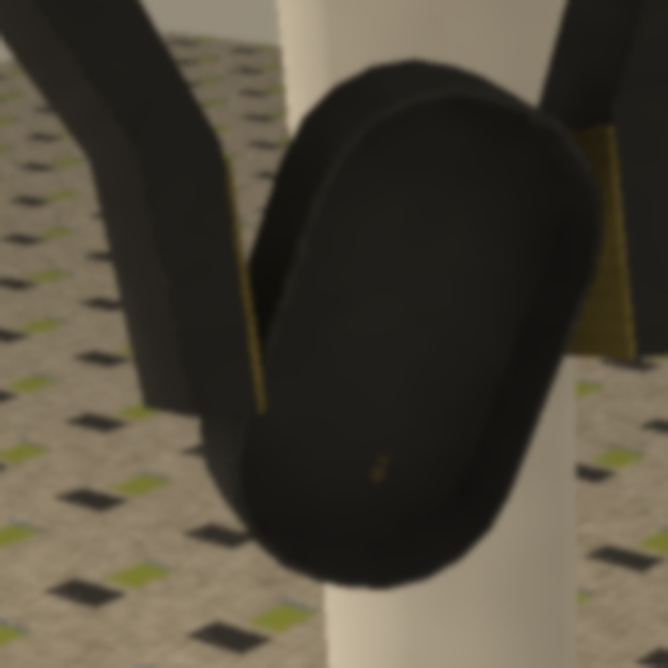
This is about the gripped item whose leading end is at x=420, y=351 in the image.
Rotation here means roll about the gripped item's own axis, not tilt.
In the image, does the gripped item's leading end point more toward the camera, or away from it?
Toward
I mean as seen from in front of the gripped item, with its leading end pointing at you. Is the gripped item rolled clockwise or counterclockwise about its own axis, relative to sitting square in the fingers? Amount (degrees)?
22° clockwise
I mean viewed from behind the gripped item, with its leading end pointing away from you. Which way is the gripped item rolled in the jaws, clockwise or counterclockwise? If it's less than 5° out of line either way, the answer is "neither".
Counterclockwise
